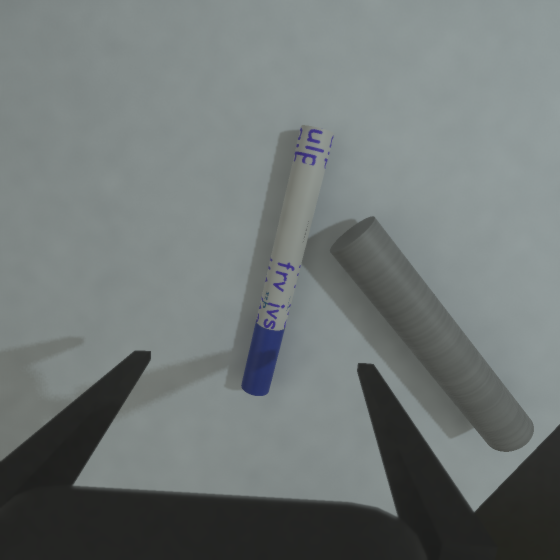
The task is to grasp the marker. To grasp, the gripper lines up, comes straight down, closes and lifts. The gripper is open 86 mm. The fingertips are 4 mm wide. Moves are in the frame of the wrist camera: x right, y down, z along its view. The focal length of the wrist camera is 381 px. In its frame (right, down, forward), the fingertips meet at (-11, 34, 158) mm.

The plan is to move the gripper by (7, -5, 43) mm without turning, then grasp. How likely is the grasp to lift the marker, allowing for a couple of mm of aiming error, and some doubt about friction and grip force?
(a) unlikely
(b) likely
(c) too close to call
c

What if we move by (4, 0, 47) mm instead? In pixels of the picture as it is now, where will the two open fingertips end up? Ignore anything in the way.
(188, 337) and (347, 346)

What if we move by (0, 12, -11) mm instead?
(141, 392) and (363, 404)

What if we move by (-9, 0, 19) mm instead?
(144, 346) and (328, 357)

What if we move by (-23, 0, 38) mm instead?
(132, 340) and (298, 349)

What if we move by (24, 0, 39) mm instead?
(223, 340) and (389, 349)

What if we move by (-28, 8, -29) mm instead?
(40, 393) and (292, 408)

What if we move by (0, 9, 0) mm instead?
(150, 376) and (357, 388)
